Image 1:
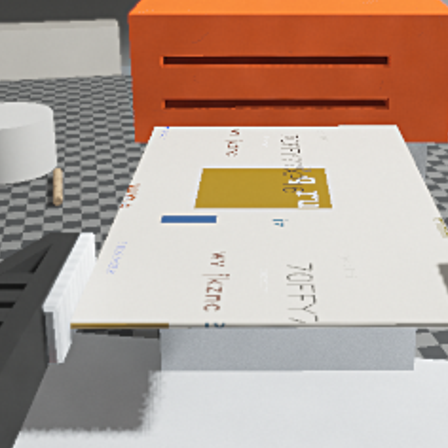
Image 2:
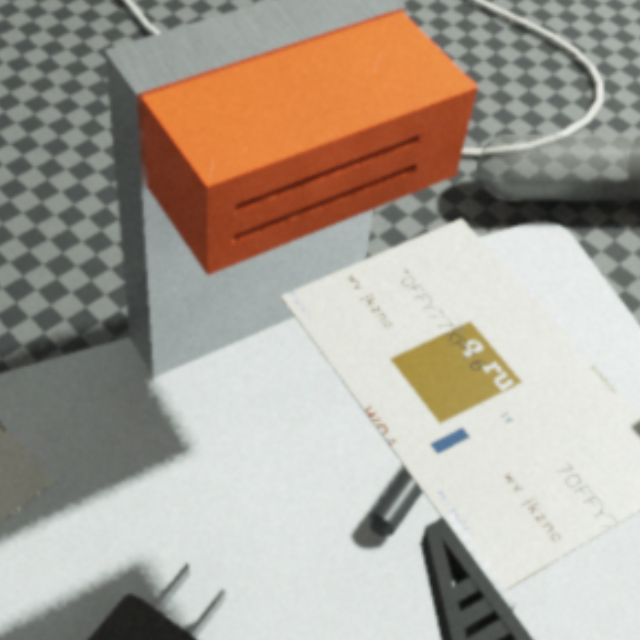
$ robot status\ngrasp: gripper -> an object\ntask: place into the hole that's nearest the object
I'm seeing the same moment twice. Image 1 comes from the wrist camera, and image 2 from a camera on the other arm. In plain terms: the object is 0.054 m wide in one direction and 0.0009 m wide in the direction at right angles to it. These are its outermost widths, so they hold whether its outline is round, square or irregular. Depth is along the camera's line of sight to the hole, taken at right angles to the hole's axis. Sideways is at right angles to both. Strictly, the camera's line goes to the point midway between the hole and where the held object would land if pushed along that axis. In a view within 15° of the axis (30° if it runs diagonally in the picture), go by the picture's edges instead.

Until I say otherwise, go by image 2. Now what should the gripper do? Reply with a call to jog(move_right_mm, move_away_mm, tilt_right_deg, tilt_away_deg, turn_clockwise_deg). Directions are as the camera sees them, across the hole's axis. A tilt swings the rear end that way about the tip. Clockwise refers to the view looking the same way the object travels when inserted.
jog(-0.2, 0.4, 0, 0, 0)
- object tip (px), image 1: [276, 127]
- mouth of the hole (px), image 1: [275, 103]
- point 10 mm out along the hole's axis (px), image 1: [275, 115]
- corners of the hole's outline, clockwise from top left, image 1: [165, 99], [385, 99], [385, 107], [166, 107]
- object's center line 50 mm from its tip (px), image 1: [278, 215]
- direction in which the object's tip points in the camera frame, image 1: [-0.01, -0.31, 0.95]
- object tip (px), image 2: [374, 256]
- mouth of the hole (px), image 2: [328, 201]
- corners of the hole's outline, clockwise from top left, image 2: [236, 235], [414, 165], [413, 171], [236, 240]
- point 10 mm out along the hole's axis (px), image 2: [348, 227]
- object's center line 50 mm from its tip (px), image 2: [496, 405]
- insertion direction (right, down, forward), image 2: [-0.51, -0.66, 0.55]
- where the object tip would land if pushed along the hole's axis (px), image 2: [328, 200]
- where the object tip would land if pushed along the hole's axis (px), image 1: [275, 102]
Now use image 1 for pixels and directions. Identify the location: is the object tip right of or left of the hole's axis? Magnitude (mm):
0.0 mm
